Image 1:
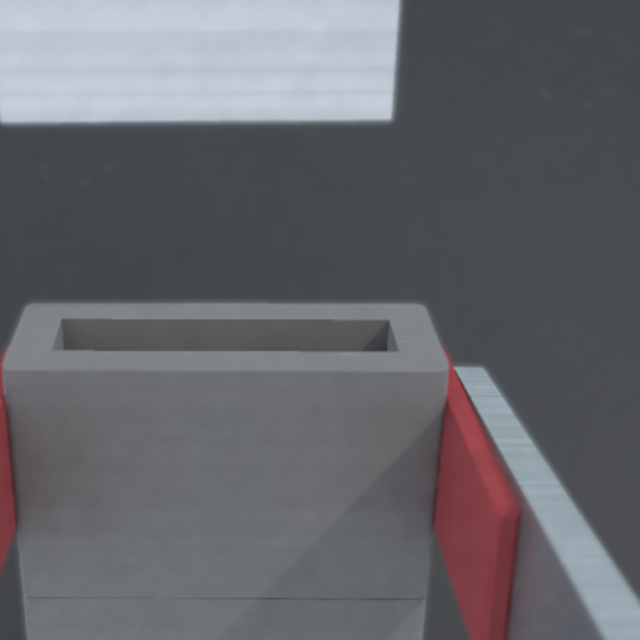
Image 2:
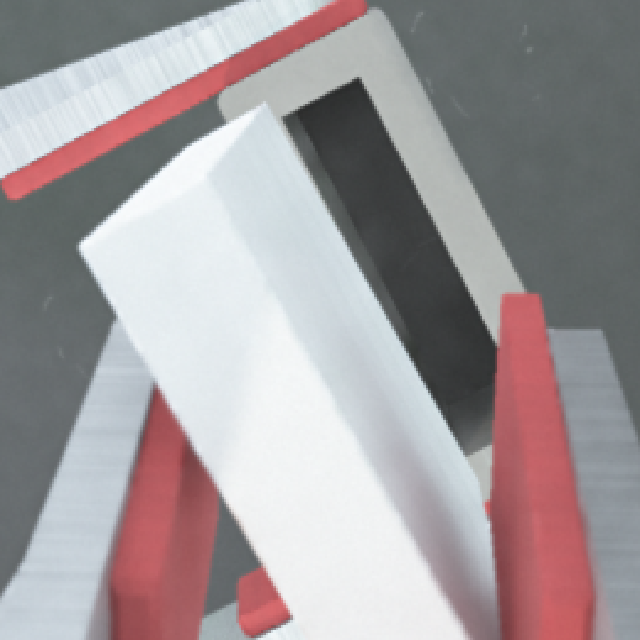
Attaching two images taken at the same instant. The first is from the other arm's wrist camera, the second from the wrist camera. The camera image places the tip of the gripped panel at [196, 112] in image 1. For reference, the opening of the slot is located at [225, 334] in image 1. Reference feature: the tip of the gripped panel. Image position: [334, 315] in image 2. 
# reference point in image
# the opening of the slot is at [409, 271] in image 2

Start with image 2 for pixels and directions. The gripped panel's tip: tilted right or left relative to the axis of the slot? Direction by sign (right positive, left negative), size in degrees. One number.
0
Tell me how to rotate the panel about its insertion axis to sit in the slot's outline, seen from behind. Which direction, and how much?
Clockwise, 2 degrees
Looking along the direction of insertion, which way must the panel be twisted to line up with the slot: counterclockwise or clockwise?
clockwise
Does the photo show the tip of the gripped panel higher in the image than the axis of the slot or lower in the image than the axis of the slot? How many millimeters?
0 mm
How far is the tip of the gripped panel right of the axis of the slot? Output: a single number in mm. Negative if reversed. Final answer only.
-6
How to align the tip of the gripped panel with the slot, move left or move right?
Right
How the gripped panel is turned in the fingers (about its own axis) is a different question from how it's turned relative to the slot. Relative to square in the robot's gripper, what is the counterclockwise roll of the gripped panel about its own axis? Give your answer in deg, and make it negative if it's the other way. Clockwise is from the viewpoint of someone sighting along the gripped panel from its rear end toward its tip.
+31
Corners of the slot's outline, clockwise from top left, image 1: [61, 318], [389, 319], [399, 351], [51, 350]
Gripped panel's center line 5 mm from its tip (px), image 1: [195, 53]
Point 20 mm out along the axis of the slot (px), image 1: [225, 134]
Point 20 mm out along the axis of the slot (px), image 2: [415, 305]
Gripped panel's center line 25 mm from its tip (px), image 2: [329, 375]
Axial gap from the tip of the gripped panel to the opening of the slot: 23 mm
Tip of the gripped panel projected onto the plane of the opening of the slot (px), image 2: [338, 274]
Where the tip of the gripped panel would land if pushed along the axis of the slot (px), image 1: [198, 359]
